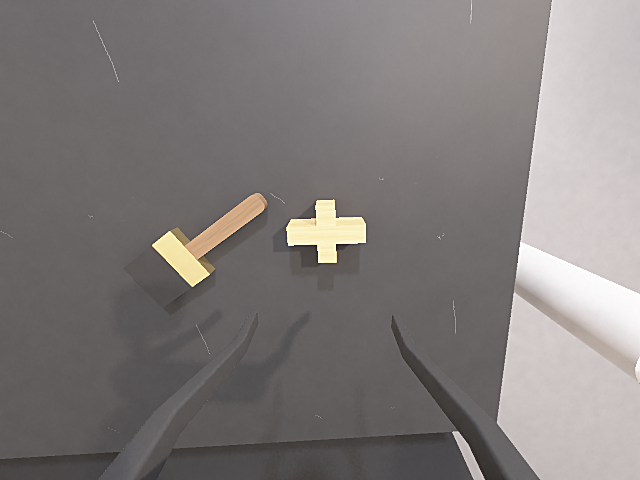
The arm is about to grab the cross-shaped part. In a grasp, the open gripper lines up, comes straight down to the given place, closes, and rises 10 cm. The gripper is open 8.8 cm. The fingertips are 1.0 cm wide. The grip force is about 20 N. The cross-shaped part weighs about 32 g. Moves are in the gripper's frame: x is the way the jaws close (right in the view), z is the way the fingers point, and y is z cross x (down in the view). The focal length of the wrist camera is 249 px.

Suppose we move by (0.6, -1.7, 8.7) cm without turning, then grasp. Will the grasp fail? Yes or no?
No

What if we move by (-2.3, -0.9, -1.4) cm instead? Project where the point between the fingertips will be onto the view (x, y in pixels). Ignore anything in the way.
(284, 320)

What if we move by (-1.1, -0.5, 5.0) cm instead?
(311, 277)

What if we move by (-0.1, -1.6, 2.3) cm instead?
(323, 280)

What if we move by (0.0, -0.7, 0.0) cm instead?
(324, 310)

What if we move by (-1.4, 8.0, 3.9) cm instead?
(308, 367)

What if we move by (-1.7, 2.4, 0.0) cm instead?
(298, 348)

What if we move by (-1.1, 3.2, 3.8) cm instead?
(310, 324)
